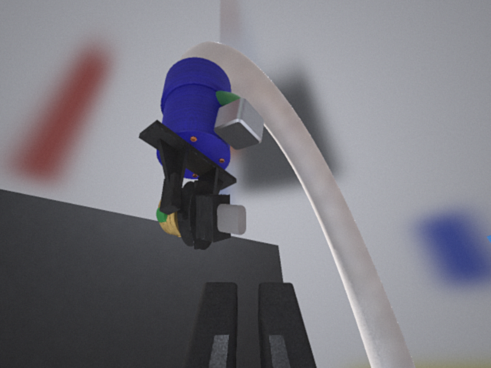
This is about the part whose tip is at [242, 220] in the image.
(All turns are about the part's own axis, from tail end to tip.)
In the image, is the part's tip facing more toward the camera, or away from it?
toward
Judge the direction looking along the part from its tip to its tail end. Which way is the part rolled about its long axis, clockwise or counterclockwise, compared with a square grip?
counterclockwise
